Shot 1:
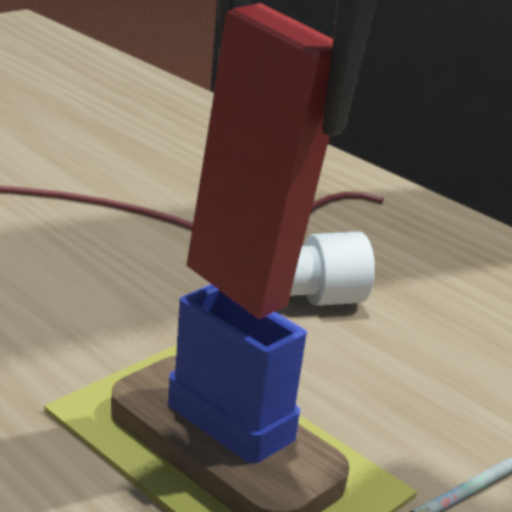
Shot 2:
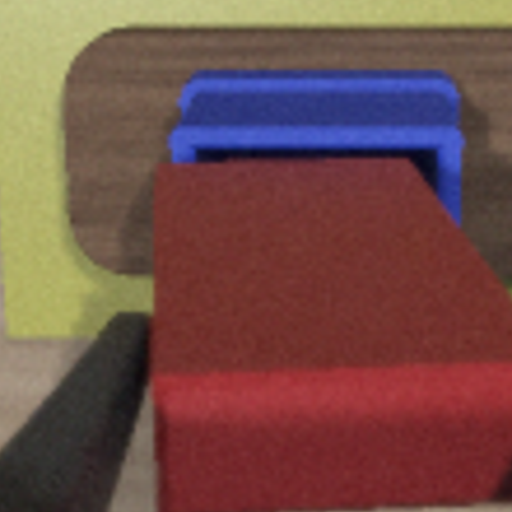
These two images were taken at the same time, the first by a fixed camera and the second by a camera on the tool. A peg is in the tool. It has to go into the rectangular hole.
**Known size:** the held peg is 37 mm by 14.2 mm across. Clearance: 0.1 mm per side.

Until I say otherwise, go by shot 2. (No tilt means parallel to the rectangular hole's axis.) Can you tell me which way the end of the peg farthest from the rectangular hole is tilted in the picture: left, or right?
Right

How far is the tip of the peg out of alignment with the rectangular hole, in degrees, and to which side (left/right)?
6 degrees, left

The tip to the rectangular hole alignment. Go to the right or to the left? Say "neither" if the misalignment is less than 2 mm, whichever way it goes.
Right

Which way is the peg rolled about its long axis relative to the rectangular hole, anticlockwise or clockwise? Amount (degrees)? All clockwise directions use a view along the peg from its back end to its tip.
0°
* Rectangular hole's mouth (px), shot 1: [242, 314]
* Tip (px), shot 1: [235, 288]
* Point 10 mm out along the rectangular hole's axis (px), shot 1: [244, 290]
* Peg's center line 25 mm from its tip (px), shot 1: [247, 227]
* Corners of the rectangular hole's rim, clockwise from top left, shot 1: [191, 299], [219, 286], [294, 330], [266, 344]
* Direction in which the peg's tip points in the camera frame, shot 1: [-0.14, 0.76, 0.63]
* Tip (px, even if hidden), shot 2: [282, 205]
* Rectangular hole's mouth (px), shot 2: [316, 197]
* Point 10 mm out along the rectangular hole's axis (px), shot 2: [315, 212]
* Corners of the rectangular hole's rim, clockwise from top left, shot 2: [194, 150], [438, 150], [437, 242], [196, 242]
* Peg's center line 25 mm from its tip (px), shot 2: [296, 249]
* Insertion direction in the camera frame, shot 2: [0.00, -0.30, 0.95]
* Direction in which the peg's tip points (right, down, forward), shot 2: [-0.11, -0.30, 0.95]
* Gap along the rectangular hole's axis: 8 mm
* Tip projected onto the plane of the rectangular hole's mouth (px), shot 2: [284, 193]
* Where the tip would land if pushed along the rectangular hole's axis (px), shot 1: [233, 308]
